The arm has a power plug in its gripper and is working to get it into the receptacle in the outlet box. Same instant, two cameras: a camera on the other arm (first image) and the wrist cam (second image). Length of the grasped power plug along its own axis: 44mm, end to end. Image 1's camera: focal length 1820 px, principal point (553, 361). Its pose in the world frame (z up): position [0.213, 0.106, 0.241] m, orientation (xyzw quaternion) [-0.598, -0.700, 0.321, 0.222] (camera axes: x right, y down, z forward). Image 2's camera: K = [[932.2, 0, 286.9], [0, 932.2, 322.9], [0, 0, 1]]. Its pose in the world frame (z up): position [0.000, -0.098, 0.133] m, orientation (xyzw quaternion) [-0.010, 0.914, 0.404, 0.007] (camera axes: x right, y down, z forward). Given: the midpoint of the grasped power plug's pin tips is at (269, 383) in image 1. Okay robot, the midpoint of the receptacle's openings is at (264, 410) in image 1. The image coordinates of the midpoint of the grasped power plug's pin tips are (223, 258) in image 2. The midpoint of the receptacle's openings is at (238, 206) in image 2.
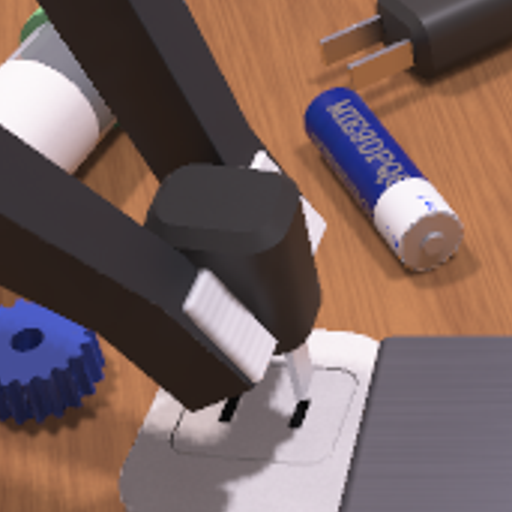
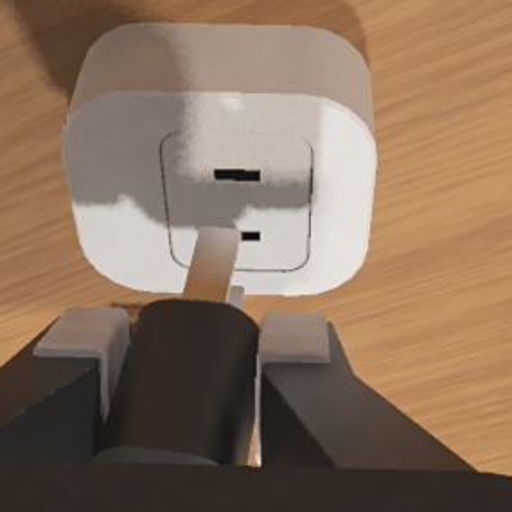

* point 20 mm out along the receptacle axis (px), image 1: (242, 326)
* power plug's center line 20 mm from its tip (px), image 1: (248, 305)
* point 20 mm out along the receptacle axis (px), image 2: (230, 296)
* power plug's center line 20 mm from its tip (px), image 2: (199, 359)
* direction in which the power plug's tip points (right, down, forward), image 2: [0.13, -0.76, 0.63]
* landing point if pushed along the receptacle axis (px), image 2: (226, 220)
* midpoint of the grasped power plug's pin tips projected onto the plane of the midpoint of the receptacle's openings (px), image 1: (278, 420)
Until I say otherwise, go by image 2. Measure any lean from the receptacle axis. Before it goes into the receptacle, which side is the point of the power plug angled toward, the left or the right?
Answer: It's angled toward the right.
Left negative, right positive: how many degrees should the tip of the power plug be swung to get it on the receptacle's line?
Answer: -5.7°
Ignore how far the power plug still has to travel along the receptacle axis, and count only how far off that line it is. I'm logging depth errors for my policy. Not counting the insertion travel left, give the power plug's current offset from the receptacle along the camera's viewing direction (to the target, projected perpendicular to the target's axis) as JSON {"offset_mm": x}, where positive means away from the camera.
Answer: {"offset_mm": 3}
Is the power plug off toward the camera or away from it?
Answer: away
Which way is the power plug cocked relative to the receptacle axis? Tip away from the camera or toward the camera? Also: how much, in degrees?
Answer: 3.3° toward
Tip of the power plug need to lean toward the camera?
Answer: No
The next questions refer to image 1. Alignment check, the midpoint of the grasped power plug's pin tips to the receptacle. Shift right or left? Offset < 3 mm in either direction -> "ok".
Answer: ok
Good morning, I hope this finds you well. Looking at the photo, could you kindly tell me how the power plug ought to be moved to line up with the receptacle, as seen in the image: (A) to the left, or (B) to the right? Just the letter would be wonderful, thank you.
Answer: A
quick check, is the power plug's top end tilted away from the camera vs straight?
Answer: no
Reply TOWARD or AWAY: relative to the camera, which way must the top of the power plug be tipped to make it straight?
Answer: AWAY
